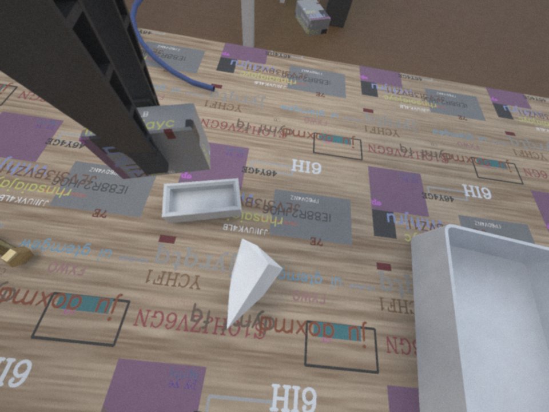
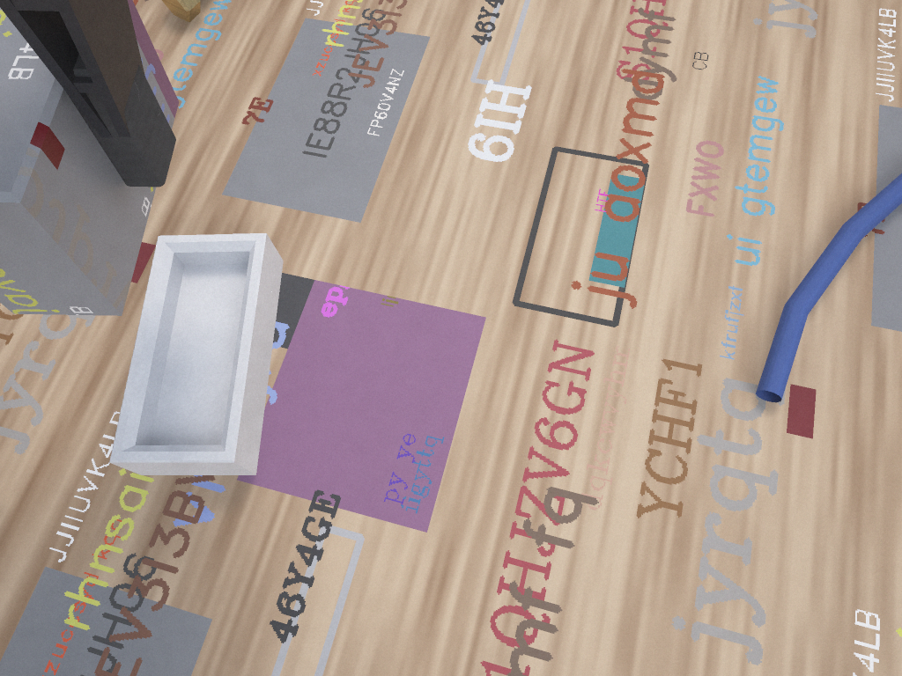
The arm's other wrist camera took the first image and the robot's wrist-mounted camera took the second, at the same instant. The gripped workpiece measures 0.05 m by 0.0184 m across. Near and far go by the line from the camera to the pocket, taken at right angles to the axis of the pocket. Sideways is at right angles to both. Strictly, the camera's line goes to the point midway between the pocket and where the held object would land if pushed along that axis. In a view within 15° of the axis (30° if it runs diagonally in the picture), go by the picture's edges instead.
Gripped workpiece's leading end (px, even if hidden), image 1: [169, 163]
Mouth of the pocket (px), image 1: [202, 196]
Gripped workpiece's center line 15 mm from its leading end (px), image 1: [157, 145]
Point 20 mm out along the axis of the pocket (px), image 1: [195, 184]
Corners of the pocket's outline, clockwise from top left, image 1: [169, 188], [233, 182], [235, 205], [167, 211]
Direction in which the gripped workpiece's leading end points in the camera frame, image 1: [-0.02, 0.45, 0.89]
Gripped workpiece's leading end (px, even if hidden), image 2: [106, 201]
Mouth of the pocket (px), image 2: [192, 339]
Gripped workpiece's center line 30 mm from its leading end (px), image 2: [15, 73]
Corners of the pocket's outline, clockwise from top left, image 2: [170, 249], [247, 247], [217, 442], [130, 443]
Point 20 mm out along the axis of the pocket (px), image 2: [154, 304]
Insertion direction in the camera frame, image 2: [0.06, 0.39, 0.92]
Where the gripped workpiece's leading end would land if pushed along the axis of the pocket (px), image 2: [205, 306]
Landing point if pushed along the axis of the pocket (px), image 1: [190, 195]
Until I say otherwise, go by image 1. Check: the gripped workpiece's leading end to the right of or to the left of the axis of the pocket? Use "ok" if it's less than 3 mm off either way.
Left
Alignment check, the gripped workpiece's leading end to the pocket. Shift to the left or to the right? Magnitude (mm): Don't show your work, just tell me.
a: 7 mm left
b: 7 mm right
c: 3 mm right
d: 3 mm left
b
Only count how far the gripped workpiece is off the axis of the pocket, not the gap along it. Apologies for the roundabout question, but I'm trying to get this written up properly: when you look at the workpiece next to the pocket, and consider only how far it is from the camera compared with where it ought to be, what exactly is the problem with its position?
It's too far from the camera
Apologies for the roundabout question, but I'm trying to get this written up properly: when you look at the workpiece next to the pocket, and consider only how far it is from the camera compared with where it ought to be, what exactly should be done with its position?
Move it closer to the camera
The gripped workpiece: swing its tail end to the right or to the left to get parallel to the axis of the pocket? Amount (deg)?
Right, 1°
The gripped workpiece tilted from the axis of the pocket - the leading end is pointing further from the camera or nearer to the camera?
Nearer
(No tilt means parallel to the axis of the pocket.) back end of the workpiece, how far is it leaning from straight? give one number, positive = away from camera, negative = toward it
+6°
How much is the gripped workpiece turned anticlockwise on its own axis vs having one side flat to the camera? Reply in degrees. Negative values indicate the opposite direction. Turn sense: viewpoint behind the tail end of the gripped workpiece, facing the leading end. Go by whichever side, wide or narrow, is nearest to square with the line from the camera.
-30
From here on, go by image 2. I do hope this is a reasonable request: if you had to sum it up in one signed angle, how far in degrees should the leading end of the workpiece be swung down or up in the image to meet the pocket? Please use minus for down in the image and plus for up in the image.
+6°
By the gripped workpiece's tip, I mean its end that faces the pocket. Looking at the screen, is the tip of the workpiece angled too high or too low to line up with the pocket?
Too low
